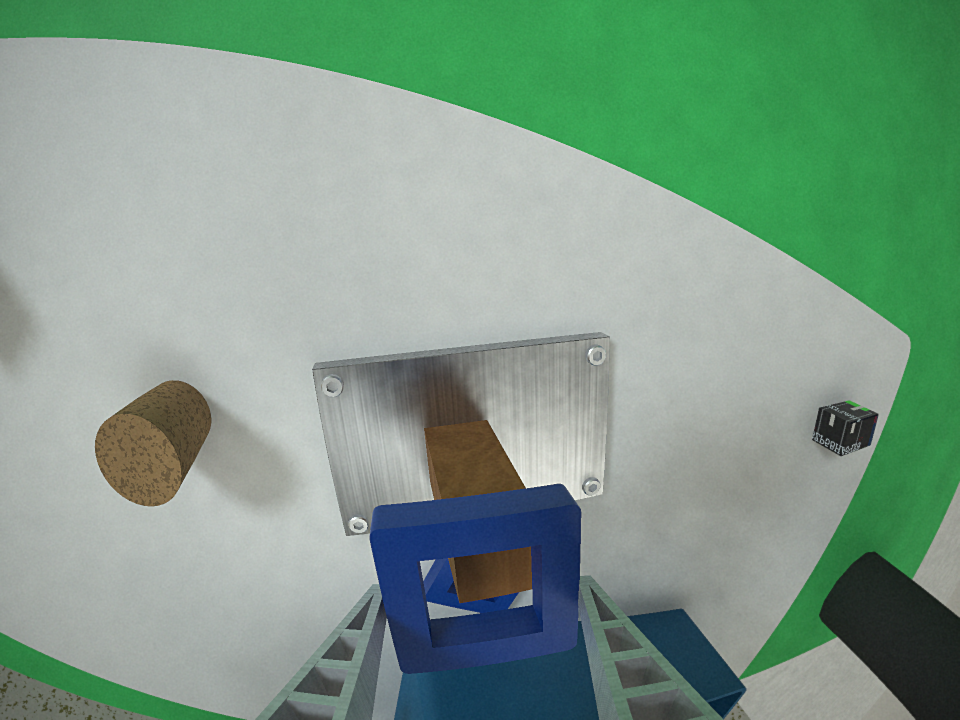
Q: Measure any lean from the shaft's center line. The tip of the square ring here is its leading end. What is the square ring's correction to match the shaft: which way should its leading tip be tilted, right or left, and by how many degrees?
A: Left, 3 degrees
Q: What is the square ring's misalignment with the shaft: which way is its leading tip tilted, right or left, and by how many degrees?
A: Right, 3 degrees
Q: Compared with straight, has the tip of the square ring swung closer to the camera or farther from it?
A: farther
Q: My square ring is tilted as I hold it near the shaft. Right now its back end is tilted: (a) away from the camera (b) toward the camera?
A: b
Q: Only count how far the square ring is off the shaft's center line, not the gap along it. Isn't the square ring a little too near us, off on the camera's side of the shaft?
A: Yes
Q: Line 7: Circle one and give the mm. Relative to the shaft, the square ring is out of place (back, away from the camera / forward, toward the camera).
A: Forward, toward the camera, 9.2 mm
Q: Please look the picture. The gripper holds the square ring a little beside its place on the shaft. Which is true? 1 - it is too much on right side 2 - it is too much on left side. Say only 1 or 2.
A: 2
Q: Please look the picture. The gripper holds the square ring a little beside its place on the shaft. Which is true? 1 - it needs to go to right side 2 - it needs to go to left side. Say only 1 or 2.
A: 1
